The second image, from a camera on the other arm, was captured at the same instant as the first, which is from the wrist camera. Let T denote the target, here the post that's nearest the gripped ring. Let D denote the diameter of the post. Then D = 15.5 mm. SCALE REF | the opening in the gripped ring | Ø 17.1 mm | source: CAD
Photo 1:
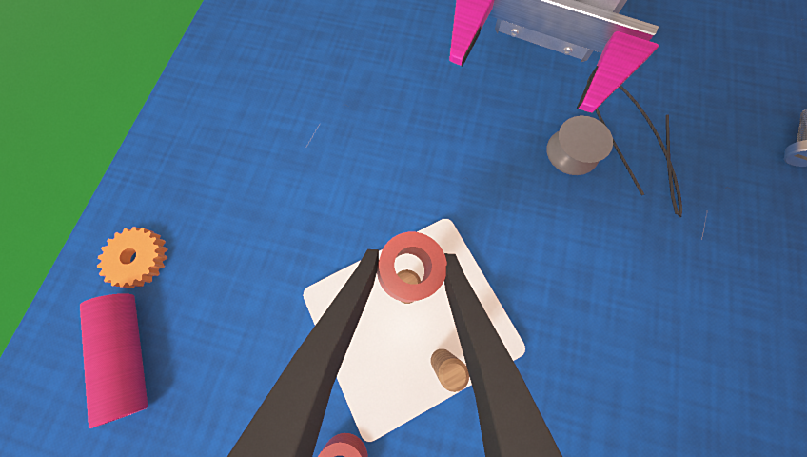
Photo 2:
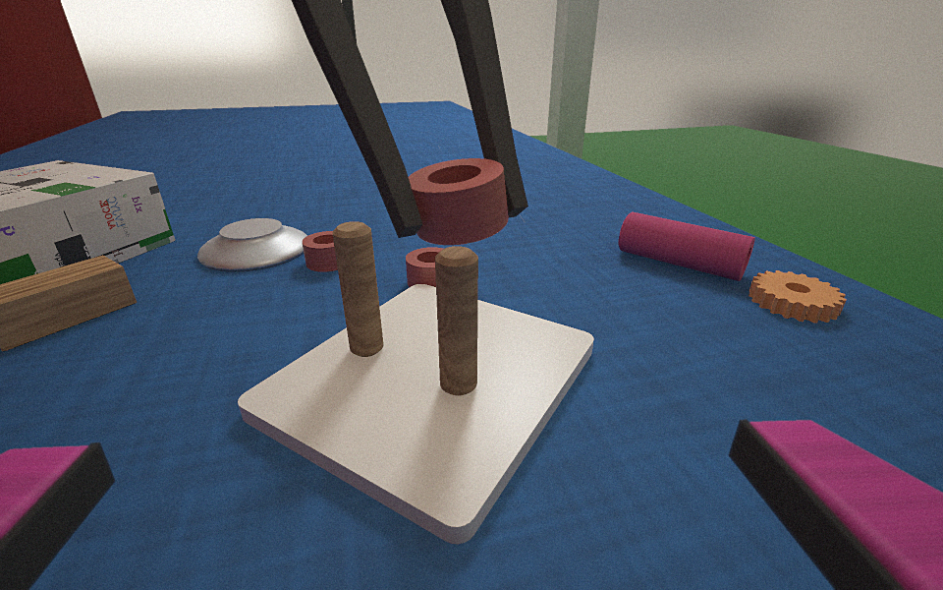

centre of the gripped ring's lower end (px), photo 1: [407, 270]
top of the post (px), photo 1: [406, 283]
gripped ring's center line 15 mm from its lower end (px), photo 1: [412, 265]
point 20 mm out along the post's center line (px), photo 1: [406, 278]
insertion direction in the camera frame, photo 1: [0.02, 0.27, 0.96]
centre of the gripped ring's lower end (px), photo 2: [462, 224]
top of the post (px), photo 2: [456, 252]
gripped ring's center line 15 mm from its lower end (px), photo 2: [455, 180]
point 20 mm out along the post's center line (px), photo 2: [455, 197]
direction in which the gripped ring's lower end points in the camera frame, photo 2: [0.13, 0.84, 0.53]
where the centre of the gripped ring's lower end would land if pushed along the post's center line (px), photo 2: [462, 257]
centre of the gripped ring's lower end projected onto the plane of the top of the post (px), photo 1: [407, 274]
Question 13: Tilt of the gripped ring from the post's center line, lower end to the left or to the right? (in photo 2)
right
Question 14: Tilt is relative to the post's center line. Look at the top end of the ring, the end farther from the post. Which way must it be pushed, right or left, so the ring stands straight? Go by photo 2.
Right
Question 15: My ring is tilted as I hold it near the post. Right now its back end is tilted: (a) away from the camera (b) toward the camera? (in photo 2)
b
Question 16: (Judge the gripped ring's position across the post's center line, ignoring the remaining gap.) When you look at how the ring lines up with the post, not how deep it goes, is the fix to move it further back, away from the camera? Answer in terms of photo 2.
Yes
